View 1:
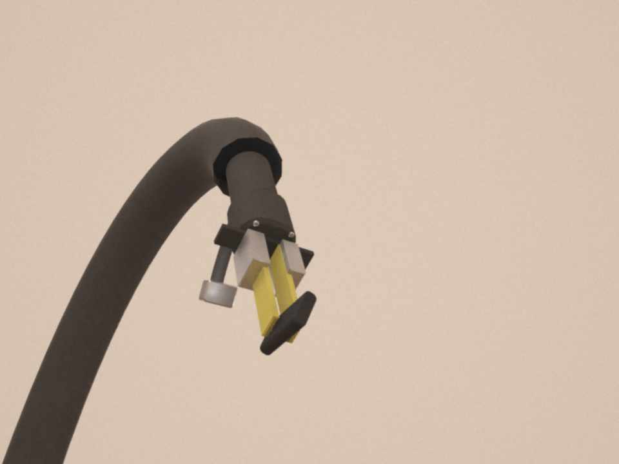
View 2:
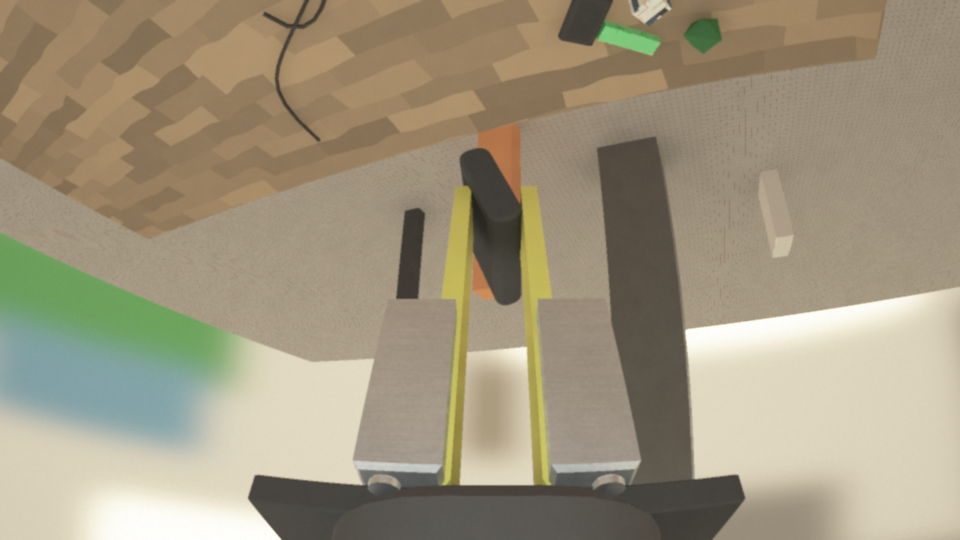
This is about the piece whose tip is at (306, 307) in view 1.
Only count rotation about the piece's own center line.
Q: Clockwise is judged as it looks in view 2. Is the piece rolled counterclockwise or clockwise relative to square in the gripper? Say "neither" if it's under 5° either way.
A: counterclockwise

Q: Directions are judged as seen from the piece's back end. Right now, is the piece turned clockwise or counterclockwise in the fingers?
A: counterclockwise
